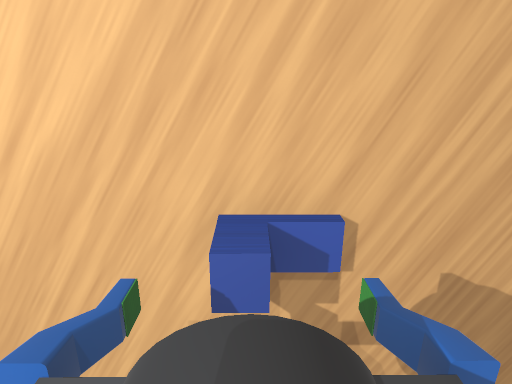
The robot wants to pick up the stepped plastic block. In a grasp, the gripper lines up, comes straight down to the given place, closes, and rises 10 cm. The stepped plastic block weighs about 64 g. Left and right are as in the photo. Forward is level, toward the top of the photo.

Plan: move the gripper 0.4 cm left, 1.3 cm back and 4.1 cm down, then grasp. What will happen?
It's held firmly, and lifts cleanly.
